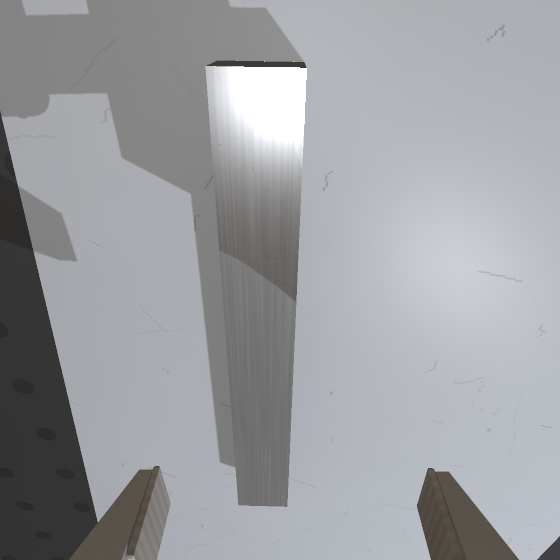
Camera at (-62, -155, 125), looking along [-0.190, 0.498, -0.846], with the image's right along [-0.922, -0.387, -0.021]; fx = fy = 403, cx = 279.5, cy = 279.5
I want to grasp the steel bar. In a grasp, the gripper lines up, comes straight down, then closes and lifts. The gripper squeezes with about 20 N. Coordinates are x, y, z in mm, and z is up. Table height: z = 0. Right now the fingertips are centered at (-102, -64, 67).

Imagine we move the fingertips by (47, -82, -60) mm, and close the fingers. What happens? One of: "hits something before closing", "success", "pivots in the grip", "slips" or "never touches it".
pivots in the grip

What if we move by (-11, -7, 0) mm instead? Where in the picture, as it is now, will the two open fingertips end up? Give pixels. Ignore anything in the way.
(213, 481) and (473, 483)

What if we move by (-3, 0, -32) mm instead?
(201, 393) and (403, 394)

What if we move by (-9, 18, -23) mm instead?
(197, 451) and (394, 452)

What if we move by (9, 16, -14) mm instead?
(136, 461) and (352, 463)

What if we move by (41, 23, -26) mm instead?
(45, 412) and (247, 413)
